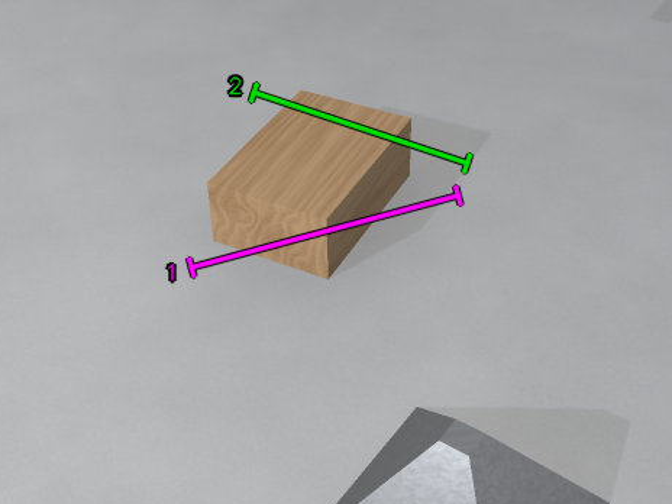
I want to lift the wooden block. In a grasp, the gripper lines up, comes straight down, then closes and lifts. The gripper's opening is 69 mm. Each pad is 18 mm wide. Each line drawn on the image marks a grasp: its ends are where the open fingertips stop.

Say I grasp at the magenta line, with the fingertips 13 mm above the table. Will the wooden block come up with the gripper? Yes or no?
No
